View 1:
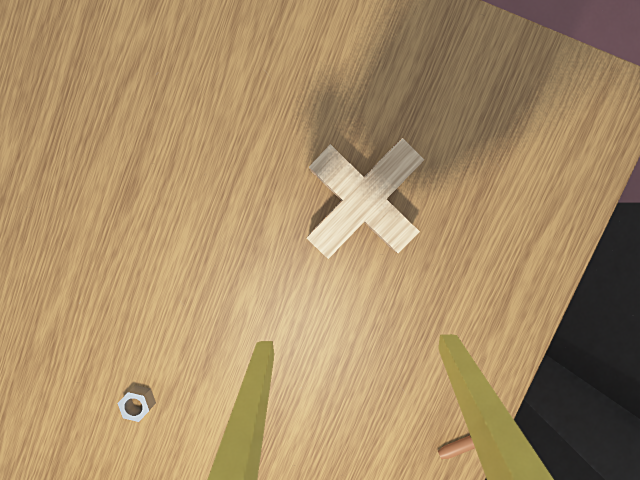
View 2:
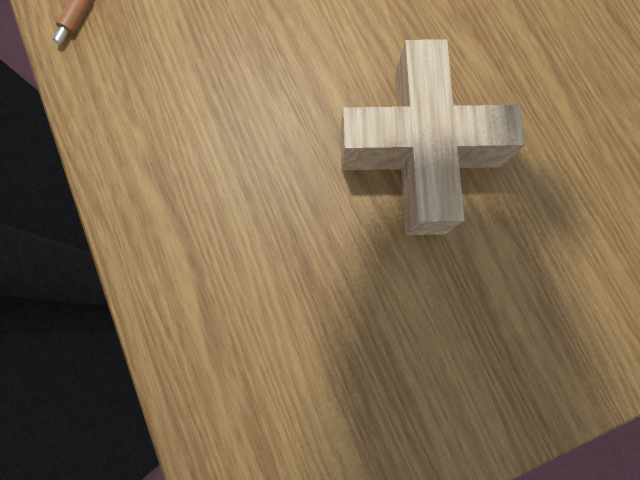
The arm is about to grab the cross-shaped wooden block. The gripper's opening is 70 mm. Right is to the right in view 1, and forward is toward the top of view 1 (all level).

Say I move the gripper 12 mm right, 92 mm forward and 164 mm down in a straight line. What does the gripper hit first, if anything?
The cross-shaped wooden block
